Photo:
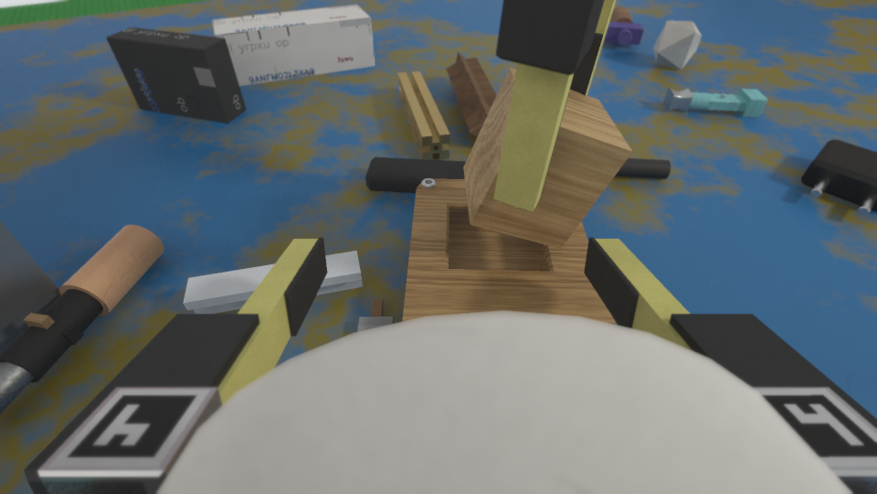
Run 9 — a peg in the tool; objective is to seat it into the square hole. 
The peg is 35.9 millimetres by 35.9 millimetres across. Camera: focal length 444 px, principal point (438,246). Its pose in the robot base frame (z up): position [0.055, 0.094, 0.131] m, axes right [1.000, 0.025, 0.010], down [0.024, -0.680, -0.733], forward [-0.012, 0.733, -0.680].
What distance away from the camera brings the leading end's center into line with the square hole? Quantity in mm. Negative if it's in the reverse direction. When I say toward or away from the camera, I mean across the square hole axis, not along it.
-3
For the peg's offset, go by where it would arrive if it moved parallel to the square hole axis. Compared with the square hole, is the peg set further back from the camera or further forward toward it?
Further back
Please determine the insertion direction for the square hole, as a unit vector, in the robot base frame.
[0.00, 0.00, -1.00]
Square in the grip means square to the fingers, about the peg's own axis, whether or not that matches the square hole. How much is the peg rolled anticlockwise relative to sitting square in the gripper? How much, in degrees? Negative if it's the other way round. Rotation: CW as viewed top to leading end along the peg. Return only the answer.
25
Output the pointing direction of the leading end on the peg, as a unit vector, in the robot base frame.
[-0.33, -0.02, -0.94]
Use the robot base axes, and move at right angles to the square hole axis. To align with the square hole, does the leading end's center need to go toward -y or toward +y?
-y
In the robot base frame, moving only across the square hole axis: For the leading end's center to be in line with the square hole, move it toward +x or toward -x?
-x
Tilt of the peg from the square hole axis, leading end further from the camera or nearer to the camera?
Nearer
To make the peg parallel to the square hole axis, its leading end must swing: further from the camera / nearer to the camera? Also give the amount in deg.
Further, 4°
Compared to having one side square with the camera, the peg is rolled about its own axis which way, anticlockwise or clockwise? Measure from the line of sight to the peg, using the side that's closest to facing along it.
Anticlockwise
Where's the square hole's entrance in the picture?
(496,234)
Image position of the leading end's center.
(509,206)
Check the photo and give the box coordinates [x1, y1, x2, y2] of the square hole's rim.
[448, 204, 550, 269]
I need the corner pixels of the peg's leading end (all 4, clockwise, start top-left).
(463,167), (541,190), (560,248), (470,224)
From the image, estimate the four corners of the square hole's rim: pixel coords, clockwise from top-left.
(449,204), (536,206), (550,269), (448,266)
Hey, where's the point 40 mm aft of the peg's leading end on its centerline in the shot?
(563,113)
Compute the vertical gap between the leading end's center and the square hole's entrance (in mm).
12 mm
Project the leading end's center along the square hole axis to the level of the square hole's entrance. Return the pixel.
(506,230)
